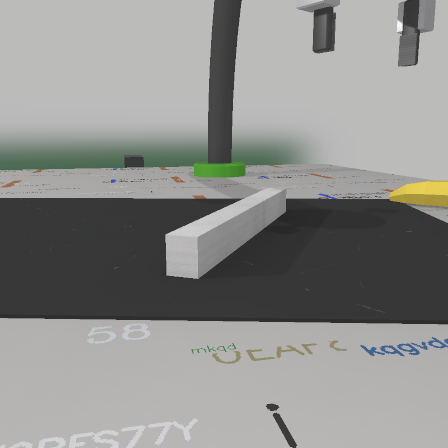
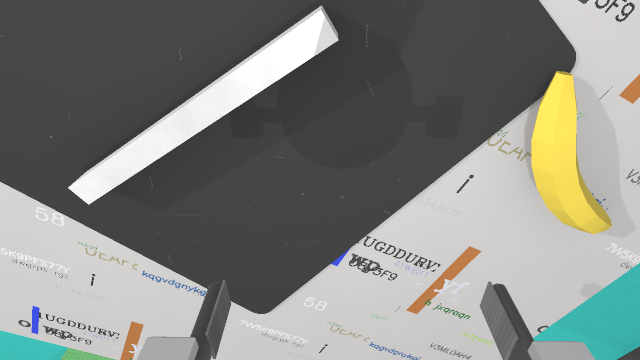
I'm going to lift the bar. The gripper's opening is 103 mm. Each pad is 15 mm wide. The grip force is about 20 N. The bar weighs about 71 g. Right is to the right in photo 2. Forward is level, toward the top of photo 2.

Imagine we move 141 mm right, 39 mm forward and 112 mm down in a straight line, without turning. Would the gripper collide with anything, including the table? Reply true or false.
false
